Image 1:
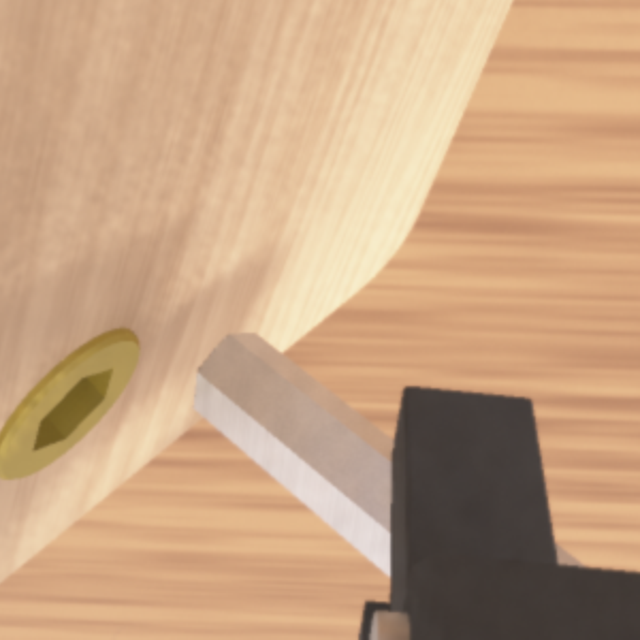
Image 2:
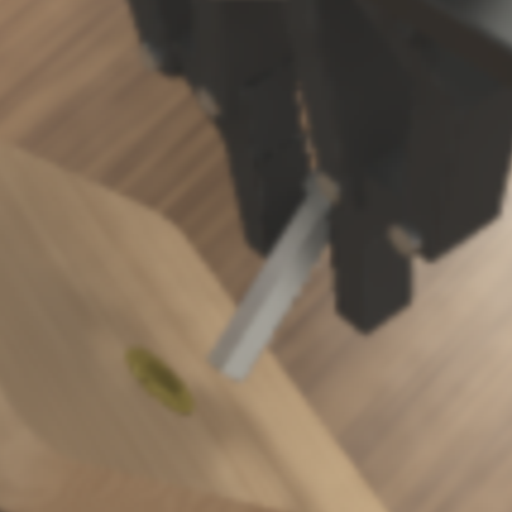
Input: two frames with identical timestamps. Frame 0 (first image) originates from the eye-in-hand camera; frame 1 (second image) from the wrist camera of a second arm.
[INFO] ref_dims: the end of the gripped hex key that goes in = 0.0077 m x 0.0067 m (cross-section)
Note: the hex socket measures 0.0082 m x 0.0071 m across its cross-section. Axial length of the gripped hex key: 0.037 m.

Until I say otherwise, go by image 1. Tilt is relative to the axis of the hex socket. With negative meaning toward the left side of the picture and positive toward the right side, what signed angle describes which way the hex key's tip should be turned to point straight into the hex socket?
+5°
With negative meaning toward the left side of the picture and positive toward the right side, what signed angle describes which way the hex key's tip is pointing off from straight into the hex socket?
-5°
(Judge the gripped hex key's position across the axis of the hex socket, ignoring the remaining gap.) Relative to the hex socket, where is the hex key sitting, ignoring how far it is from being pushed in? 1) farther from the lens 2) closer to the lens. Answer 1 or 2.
1
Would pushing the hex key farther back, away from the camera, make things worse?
Yes
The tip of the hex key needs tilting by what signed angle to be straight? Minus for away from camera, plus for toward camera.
+12°
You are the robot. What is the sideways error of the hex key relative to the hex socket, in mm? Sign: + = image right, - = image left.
+10.3 mm
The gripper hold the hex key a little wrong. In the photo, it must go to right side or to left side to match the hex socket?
Left side
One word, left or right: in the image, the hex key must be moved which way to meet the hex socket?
left
